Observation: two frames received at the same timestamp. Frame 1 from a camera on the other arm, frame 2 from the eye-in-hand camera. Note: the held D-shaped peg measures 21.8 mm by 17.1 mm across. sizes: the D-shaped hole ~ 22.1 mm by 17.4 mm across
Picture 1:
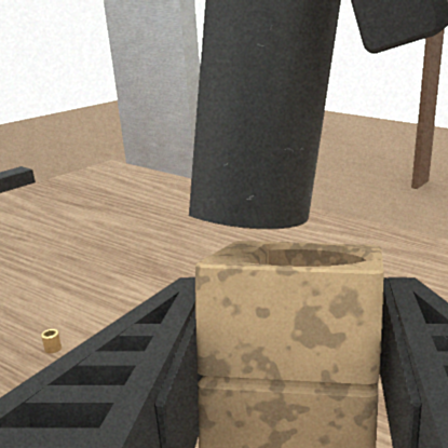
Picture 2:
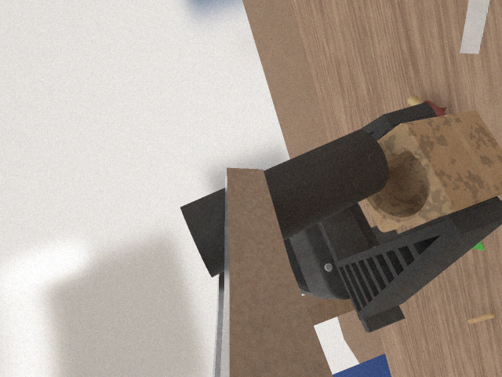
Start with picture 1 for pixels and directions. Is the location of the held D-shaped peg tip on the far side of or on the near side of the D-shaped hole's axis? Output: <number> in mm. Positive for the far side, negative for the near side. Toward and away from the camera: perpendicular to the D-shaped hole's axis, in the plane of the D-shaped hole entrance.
1
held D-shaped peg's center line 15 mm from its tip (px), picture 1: [251, 111]

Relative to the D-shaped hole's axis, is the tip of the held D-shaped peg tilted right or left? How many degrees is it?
7 degrees left

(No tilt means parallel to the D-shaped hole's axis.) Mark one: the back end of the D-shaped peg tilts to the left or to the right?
right
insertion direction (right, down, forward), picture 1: [-0.02, 0.98, 0.20]
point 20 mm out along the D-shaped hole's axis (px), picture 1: [300, 124]
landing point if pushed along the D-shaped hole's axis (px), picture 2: [376, 157]
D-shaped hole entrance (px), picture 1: [298, 253]
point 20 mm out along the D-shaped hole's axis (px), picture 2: [337, 198]
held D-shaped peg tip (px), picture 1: [240, 208]
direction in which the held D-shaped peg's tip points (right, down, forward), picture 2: [0.89, -0.40, 0.23]
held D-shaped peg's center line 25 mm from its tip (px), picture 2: [289, 193]
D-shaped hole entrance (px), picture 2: [390, 183]

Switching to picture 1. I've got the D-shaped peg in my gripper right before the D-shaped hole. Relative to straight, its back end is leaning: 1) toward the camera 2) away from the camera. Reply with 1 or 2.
1

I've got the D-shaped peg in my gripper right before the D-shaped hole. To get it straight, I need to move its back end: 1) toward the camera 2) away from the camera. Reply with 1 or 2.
2
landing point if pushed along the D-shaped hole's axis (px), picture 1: [241, 251]

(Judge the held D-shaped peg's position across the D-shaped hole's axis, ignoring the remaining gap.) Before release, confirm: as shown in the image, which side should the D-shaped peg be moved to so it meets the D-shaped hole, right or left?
Right

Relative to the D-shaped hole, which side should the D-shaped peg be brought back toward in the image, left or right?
Right
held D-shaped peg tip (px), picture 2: [358, 161]

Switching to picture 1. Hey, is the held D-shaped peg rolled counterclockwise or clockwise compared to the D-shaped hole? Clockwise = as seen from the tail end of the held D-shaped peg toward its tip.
counterclockwise

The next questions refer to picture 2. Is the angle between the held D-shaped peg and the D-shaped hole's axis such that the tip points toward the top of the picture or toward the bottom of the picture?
up

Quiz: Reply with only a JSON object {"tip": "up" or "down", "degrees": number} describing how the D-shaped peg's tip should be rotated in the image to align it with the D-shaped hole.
{"tip": "down", "degrees": 10}
